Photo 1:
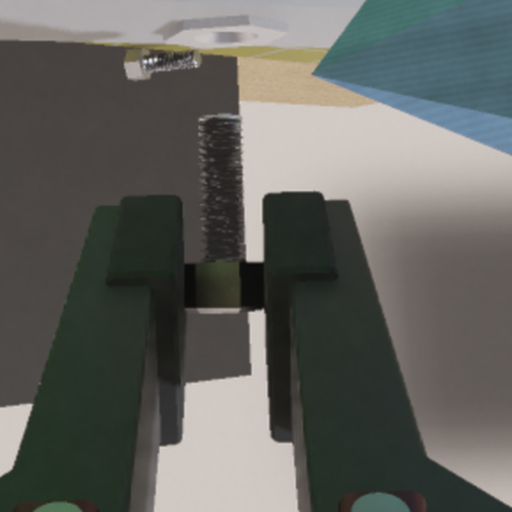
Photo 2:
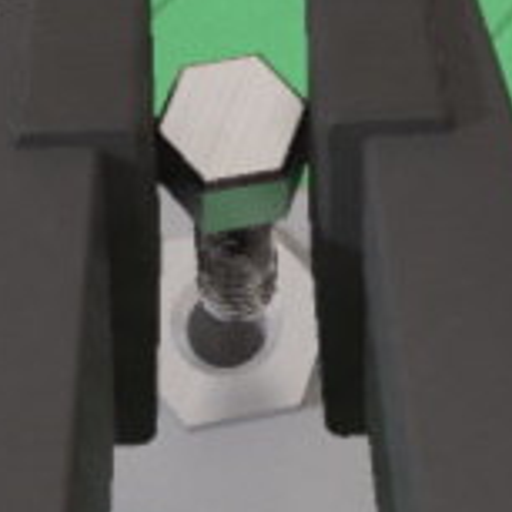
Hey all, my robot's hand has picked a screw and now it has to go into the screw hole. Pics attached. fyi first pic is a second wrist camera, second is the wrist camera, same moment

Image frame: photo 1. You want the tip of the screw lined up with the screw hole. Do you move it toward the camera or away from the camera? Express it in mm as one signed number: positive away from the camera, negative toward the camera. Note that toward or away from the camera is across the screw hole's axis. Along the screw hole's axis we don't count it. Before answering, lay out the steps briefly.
Photo 1: tip at (220, 117), screw hole at (225, 37)
Photo 2: tip at (237, 284), screw hole at (226, 321)
Let g be the gap along the axis, d the offset away from photo 1's camera, and s the offset to the right in photo 1
s ≈ -1.1 mm
In photo 1 it looks 10.2 mm out along the axis: 0.98 g + 0.18 d = 10.2
In photo 2 it looks 2.5 mm out along the axis: 0.41 g + 0.91 d + 0.06 s = 2.5
Solving: g = 10.8 mm, d = -2.0 mm
=> +2.0
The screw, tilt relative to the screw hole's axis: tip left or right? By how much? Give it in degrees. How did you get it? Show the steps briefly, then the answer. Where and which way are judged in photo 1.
Tip at (220, 117)
20 mm back along its center line: (223, 276)
If it were straight, that would be at (227, 276)
The difference has a component of 3.1 px left
At about 7.97 px/mm, that's 3.1 / 7.97 = 0.4 mm
Its back end leans asin(0.4 / 20) = 1° that way, so its tip points right
=> right, 1 degree
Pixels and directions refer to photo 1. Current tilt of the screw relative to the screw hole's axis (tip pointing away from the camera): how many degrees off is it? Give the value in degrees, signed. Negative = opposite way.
0
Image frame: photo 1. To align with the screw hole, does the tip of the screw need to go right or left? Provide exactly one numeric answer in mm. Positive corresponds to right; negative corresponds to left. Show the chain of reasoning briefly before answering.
Tip at (220, 117), screw hole at (225, 37)
Gap along the axis ≈ 10.8 mm
Pushed straight in, it lands at (217, 35)
Its miss has a component of 8.5 px left
Scale that way ≈ 7.52 px/mm
Offset = 8.5 / 7.52 = 1.1 mm
=> +1.1
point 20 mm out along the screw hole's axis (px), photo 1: (232, 189)
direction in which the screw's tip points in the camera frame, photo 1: [-0.03, -0.97, 0.25]
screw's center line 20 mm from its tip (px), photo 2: (233, 148)
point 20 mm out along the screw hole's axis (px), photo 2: (216, 197)
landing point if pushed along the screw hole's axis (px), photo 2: (241, 348)
